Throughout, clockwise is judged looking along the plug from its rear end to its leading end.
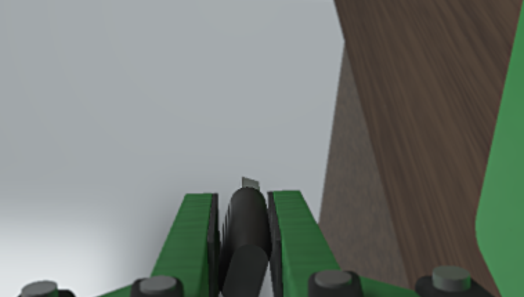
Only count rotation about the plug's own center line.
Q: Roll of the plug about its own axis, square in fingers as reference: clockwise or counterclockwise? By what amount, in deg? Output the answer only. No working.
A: clockwise, 18°
